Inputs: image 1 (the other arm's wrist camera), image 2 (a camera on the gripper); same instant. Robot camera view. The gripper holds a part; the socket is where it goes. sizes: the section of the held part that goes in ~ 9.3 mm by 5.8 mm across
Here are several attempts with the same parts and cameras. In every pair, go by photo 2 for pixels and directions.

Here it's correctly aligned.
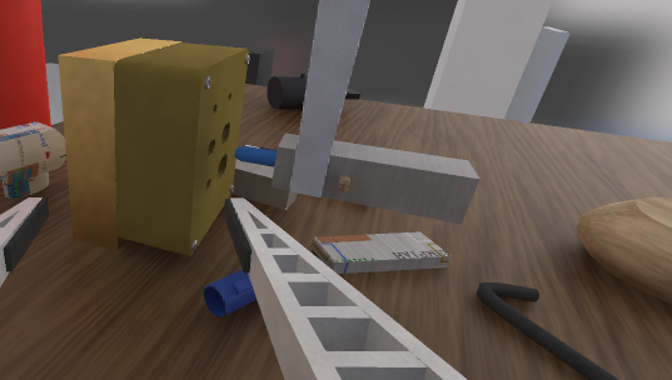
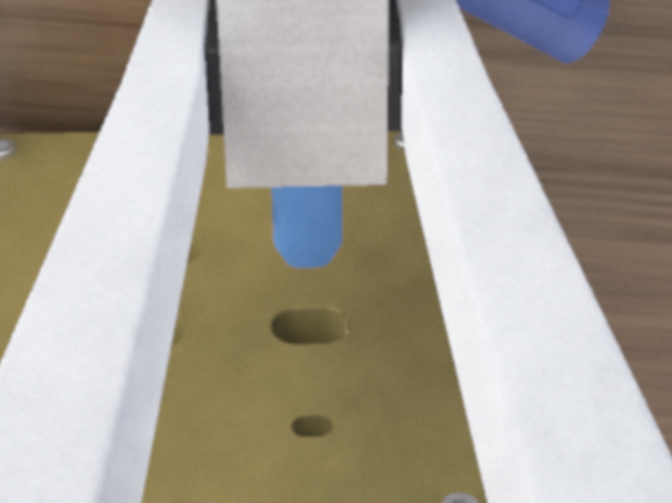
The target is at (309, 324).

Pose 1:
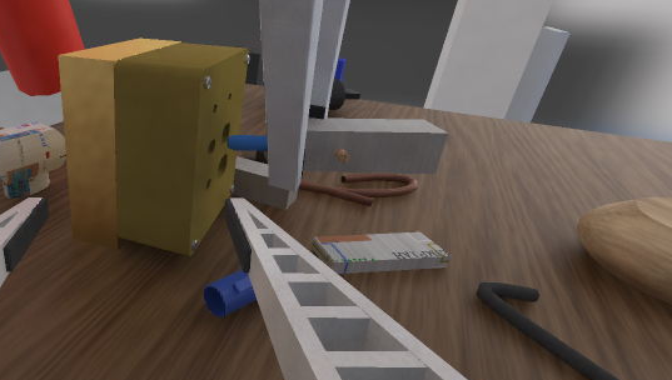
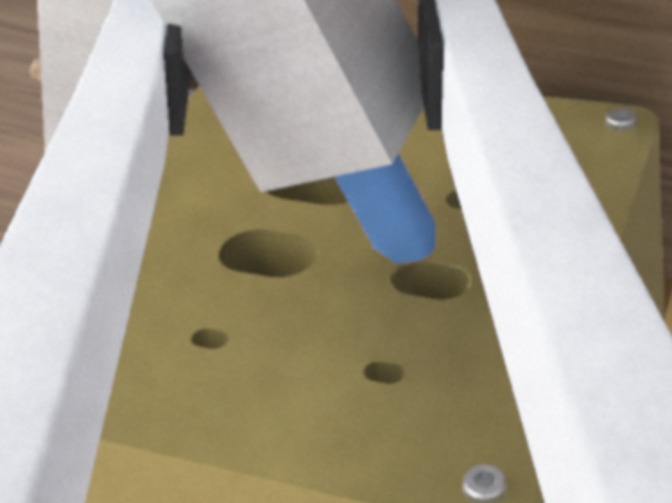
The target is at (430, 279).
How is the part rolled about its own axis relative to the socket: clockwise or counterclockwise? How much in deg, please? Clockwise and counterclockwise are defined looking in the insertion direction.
0°

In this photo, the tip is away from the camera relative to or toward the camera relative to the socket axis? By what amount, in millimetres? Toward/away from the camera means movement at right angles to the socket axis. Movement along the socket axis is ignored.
Toward, 3 mm

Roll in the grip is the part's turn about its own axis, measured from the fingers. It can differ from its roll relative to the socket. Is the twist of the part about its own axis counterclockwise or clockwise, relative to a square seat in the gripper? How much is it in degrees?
Clockwise, 26°

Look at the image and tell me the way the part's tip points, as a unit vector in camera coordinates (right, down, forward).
[0.45, 0.85, 0.25]

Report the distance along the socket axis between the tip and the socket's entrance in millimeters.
7 mm

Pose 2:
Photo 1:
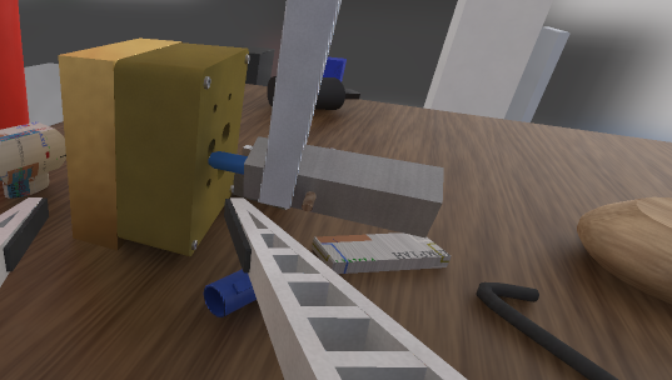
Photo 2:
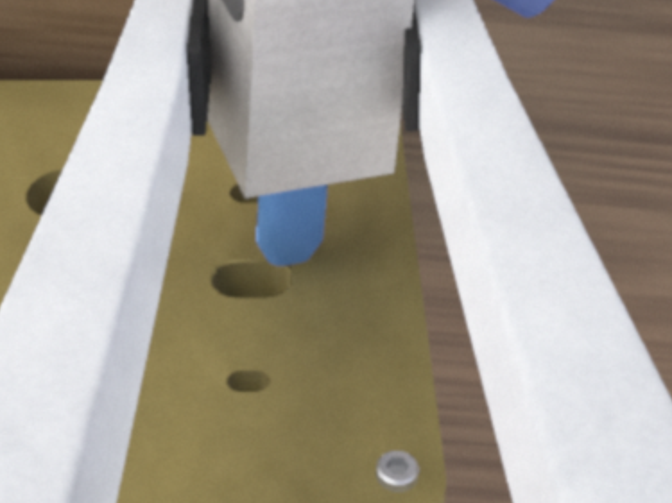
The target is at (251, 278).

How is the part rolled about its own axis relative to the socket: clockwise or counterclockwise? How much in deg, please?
Counterclockwise, 19°

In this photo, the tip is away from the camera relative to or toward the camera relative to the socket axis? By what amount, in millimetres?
Away, 3 mm

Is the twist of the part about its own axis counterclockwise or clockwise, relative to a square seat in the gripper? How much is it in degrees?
Counterclockwise, 19°

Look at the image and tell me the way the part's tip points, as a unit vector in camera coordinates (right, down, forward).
[-0.06, 0.89, 0.46]

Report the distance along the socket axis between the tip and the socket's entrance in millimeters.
1 mm

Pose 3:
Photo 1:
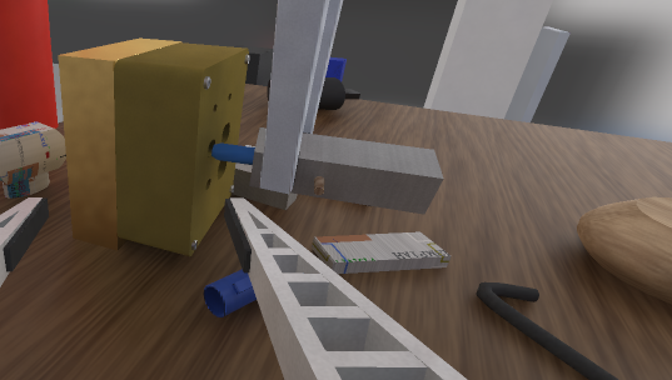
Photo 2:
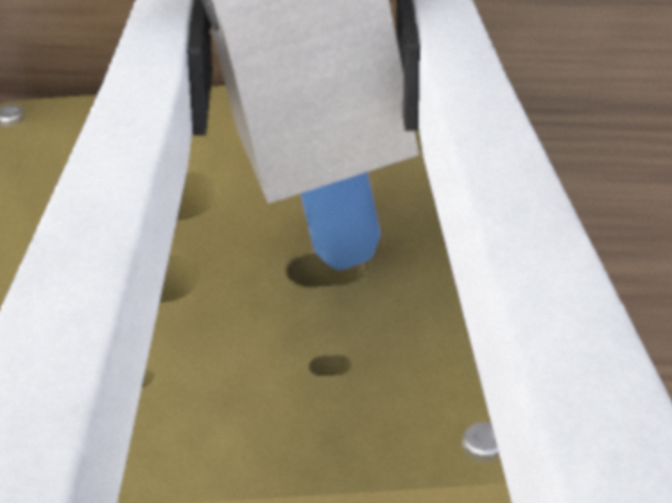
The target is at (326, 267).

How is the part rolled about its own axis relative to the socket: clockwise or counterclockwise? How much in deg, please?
Counterclockwise, 14°

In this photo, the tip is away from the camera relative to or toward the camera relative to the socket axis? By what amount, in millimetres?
0 mm

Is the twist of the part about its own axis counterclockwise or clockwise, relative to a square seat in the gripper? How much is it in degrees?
Counterclockwise, 14°

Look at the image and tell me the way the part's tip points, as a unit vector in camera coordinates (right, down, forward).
[0.20, 0.89, 0.41]

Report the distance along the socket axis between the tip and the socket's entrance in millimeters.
2 mm

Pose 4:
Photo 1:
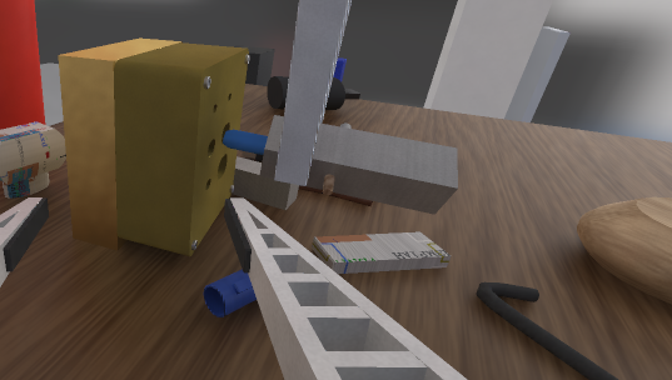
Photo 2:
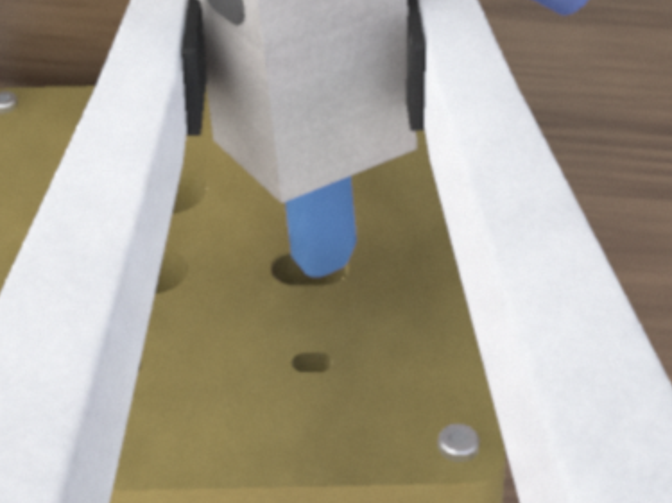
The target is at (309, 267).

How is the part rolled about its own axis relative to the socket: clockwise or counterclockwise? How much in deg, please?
Counterclockwise, 30°

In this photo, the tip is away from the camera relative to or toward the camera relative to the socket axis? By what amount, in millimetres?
Toward, 7 mm

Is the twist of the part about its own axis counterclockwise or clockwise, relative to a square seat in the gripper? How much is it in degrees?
Counterclockwise, 30°

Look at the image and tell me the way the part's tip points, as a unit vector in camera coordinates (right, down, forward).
[0.09, 0.92, 0.38]

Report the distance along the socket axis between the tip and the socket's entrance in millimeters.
6 mm
